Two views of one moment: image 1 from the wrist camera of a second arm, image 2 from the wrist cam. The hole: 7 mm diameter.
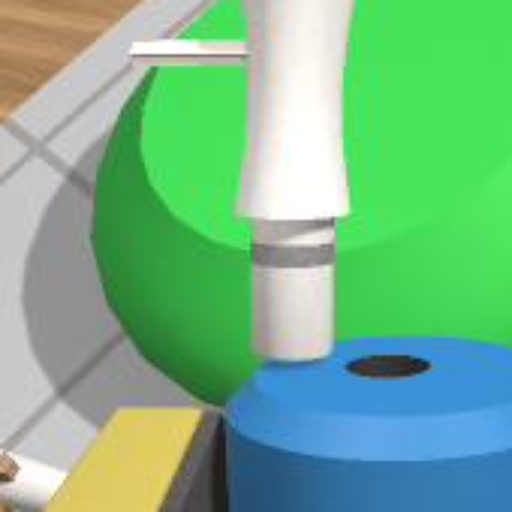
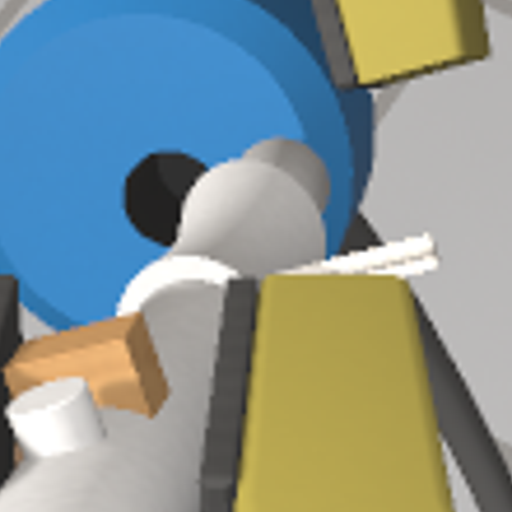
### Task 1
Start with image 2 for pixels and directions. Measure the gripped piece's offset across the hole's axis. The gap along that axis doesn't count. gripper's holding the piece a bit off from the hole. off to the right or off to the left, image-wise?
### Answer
to the right
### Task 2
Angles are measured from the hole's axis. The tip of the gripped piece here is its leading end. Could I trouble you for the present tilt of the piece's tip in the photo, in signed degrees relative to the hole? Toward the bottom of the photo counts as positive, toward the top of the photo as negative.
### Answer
-3°
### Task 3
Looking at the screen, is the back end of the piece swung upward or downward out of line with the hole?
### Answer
downward
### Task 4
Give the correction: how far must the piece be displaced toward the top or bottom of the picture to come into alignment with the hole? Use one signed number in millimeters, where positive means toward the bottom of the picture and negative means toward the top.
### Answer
+1.5 mm
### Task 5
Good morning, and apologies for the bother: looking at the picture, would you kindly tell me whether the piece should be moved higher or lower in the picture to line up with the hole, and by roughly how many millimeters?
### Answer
Lower, by 1.5 mm
